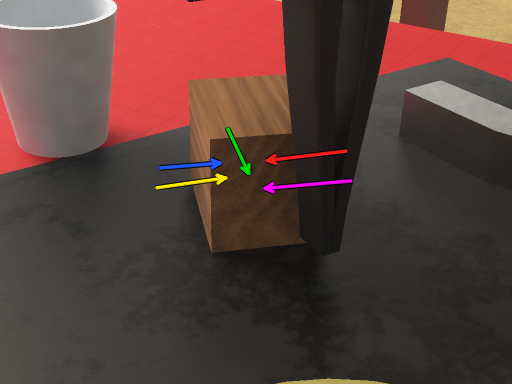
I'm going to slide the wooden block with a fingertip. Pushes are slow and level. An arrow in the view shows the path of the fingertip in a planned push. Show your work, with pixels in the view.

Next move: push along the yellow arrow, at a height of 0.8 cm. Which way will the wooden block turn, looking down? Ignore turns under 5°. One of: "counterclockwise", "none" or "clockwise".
Center of mass: [254, 158]
Path: [156, 187] to [225, 177]
Looking along the push, its line passes 2.1 cm left of the center of mass.
Pushing on the left turns it clockwise.
Answer: clockwise
